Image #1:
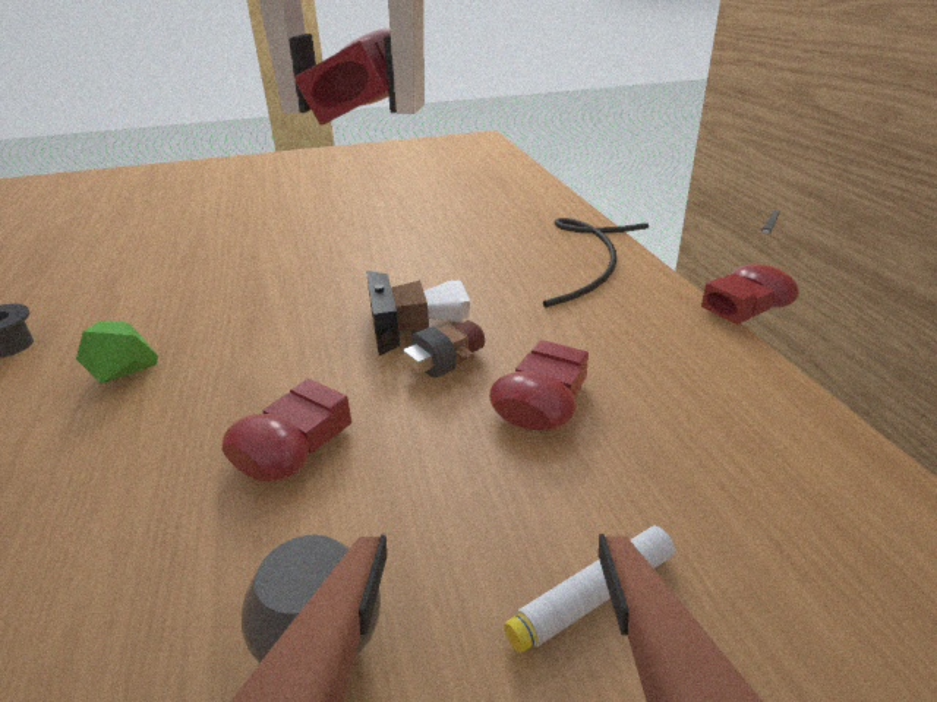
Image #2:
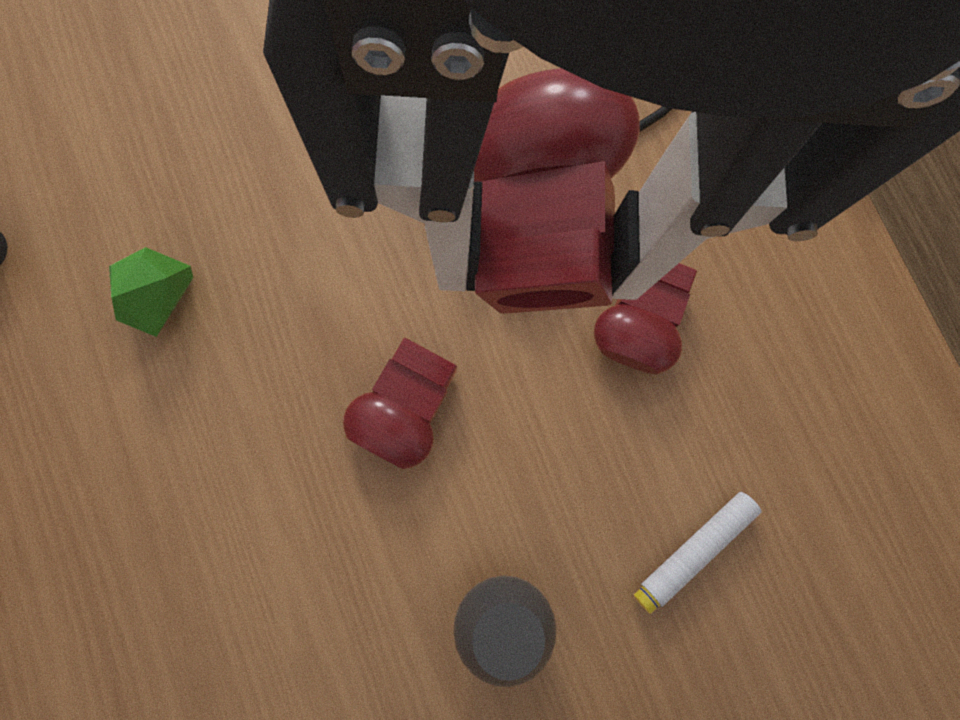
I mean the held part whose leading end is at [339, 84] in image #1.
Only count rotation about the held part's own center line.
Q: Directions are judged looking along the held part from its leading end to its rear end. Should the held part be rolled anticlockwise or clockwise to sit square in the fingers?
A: Clockwise
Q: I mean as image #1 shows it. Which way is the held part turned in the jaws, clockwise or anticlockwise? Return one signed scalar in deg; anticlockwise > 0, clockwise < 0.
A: 24
